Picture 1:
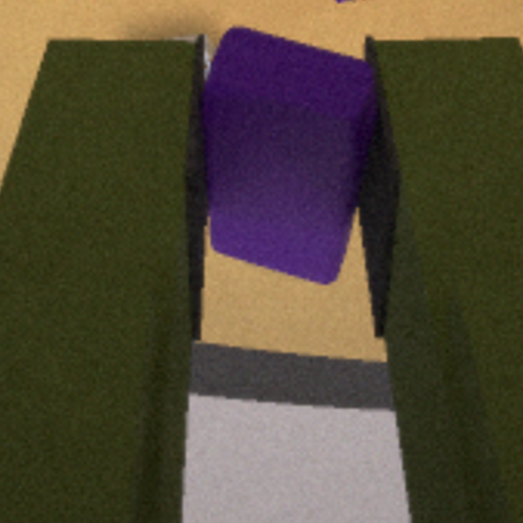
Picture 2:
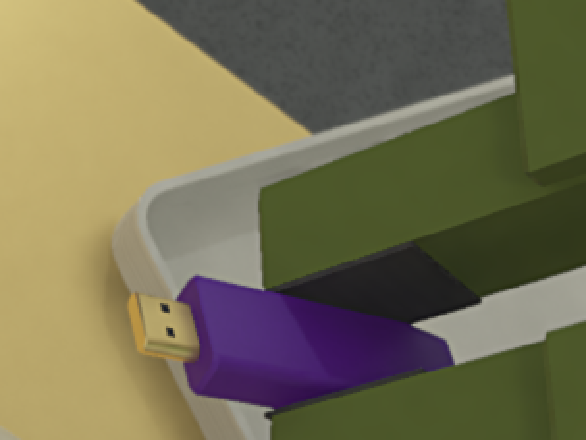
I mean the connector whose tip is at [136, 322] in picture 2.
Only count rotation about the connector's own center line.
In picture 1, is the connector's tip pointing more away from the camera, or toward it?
Away
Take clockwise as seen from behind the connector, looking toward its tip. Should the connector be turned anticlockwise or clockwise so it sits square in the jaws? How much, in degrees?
Anticlockwise, 19°
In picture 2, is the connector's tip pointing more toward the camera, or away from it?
Toward
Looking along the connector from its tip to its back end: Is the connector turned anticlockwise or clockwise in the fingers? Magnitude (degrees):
Anticlockwise, 19°
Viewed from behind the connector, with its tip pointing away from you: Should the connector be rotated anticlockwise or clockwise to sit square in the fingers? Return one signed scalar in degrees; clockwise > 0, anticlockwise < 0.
-19
